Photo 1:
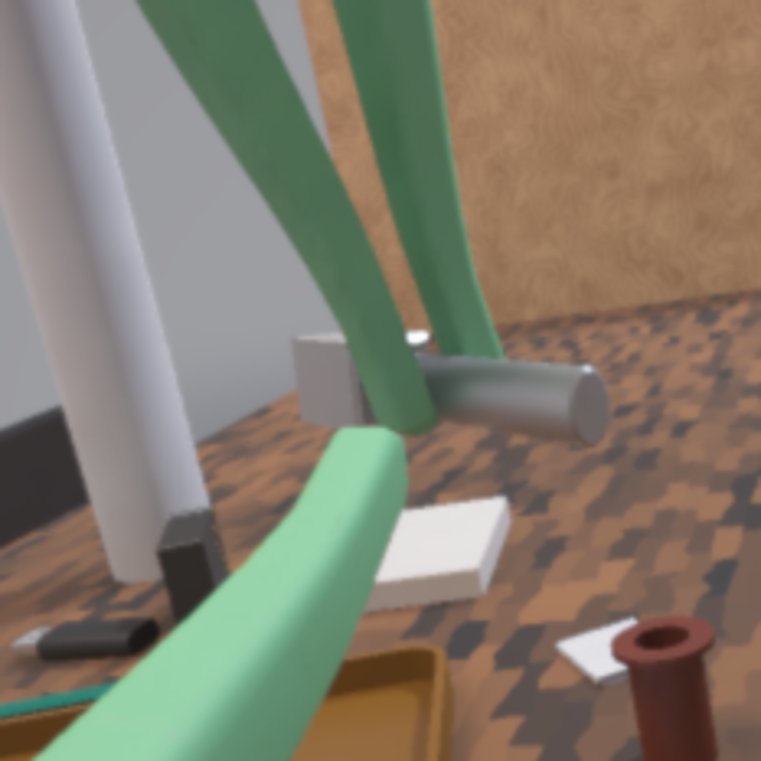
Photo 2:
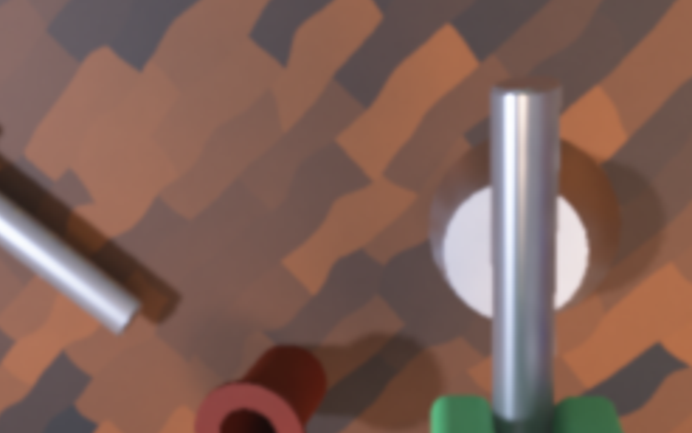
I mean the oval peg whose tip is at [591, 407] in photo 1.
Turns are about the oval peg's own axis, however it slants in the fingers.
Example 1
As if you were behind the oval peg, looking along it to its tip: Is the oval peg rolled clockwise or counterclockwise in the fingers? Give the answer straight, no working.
counterclockwise

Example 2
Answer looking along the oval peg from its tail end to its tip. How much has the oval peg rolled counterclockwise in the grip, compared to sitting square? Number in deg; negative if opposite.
16.5

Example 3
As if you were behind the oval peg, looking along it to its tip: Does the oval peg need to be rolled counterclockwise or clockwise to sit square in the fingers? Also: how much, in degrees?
clockwise, 16.5°

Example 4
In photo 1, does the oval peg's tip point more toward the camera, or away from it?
toward
